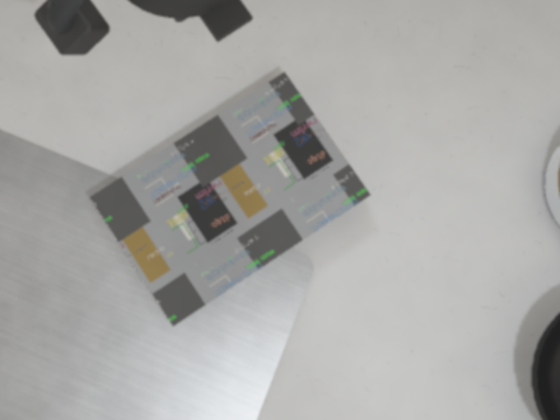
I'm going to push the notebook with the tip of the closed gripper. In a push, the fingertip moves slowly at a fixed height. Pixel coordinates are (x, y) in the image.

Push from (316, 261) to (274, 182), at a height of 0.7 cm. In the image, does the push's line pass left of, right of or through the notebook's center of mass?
Right of it

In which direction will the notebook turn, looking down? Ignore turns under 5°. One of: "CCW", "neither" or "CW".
CCW
